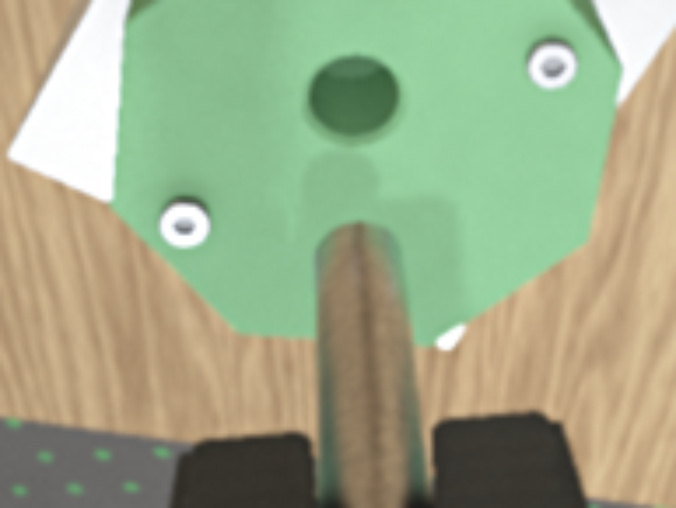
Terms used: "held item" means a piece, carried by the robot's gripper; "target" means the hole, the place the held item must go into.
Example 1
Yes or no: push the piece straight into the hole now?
Yes. It's lined up and straight, so push it straight in.
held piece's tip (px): [359, 259]
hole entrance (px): [354, 99]
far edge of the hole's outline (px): [357, 140]
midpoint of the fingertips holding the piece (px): [375, 494]
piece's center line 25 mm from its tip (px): [372, 459]
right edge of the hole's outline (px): [400, 96]
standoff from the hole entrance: 0.0285 m
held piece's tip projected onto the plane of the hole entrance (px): [349, 105]
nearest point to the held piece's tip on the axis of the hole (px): [365, 253]
